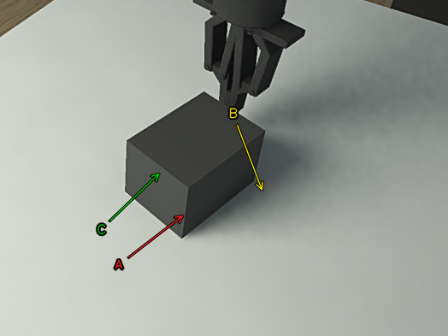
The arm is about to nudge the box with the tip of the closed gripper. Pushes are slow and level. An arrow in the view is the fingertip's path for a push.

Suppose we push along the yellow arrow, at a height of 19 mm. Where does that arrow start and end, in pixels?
From [237, 124] to [261, 189]

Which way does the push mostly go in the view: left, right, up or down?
down

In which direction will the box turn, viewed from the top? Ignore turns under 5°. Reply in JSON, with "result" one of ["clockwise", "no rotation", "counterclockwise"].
{"result": "clockwise"}
